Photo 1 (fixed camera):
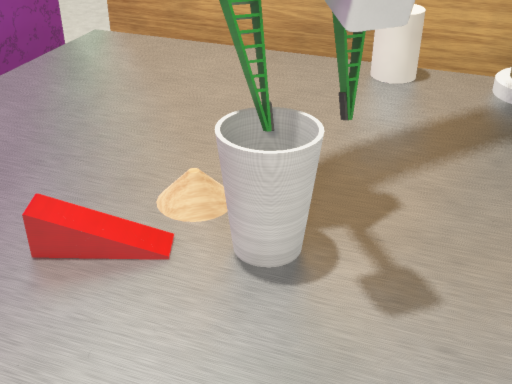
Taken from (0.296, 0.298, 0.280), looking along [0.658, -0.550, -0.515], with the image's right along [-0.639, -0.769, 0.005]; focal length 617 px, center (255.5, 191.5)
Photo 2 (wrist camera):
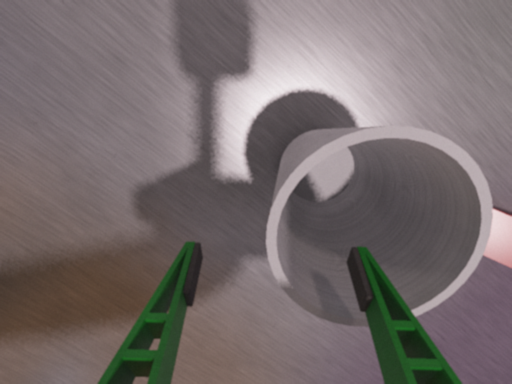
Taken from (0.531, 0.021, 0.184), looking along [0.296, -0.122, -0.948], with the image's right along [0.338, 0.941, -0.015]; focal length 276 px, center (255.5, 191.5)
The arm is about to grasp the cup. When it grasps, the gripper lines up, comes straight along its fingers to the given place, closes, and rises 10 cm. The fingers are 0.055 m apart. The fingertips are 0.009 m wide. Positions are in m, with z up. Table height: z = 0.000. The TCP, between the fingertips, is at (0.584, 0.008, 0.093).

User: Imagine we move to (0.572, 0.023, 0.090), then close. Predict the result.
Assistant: It's held firmly, and lifts cleanly.

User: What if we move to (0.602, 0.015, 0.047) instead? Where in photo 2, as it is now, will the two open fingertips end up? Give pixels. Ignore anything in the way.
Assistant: (242, 231) and (342, 234)

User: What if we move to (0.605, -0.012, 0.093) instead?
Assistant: (176, 308) and (311, 312)

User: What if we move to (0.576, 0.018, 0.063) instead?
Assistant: (228, 196) and (346, 200)

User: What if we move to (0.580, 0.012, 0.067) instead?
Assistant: (216, 211) and (336, 215)
